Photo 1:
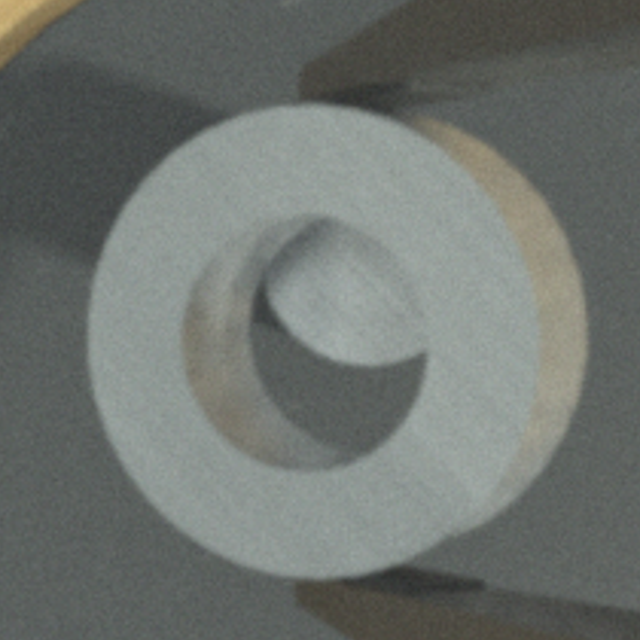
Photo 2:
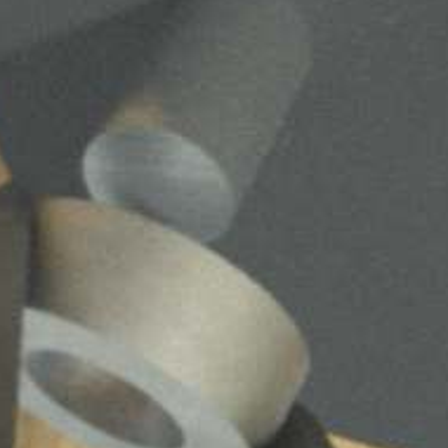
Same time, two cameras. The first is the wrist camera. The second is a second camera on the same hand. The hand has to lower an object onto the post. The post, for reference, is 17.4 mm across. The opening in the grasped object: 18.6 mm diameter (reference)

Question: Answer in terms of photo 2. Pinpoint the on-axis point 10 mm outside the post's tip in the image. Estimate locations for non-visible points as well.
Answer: (122, 249)

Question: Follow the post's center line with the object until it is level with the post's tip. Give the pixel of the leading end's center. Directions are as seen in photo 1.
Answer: (368, 332)

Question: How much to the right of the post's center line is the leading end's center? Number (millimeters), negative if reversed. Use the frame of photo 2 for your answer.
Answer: 6

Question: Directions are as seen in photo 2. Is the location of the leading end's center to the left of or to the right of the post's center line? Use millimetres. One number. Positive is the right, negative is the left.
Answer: 6

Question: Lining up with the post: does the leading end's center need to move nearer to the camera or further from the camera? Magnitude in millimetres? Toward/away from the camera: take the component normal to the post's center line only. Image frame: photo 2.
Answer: Nearer, 2 mm

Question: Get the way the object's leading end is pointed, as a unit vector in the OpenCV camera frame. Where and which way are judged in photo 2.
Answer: [0.46, -0.80, 0.38]

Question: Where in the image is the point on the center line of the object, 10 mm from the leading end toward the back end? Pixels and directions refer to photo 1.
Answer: (315, 340)

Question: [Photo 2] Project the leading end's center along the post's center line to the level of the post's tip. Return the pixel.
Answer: (200, 222)

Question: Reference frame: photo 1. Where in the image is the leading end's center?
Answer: (362, 332)

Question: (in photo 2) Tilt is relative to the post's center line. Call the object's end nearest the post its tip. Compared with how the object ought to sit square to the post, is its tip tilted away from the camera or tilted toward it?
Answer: Toward it

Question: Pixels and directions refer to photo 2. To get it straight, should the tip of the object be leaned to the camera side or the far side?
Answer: Lean it 17° to the far side.

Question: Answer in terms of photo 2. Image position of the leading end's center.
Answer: (160, 297)

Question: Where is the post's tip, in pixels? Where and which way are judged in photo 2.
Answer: (157, 188)

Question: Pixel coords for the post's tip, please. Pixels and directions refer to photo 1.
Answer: (369, 259)

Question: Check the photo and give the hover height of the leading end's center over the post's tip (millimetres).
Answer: 12 mm

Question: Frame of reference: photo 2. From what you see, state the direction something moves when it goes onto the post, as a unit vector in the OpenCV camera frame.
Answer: [0.38, -0.67, 0.64]

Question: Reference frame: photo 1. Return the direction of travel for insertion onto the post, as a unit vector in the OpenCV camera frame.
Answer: [0.25, -0.01, 0.97]
